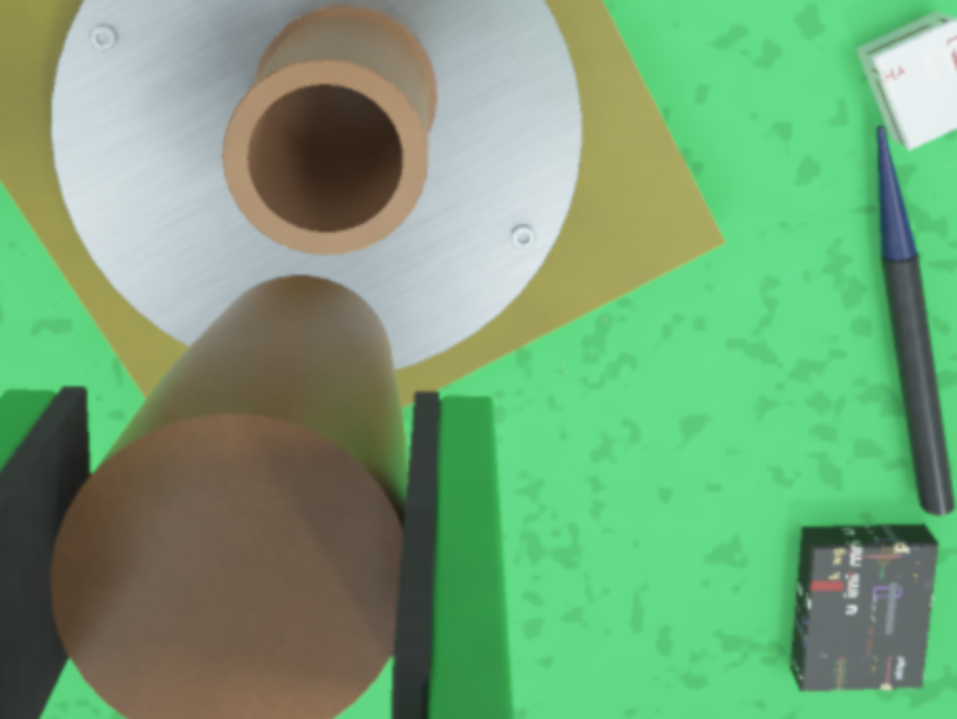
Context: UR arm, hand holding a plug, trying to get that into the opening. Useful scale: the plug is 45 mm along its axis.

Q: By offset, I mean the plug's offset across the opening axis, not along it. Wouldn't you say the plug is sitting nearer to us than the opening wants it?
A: No
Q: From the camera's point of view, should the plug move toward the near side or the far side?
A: Toward the near side.
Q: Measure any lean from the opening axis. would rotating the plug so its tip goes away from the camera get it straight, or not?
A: no
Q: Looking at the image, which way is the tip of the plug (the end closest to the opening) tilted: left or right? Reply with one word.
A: right
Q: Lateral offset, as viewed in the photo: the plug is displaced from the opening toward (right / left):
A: Right
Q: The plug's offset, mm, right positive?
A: 4.4 mm
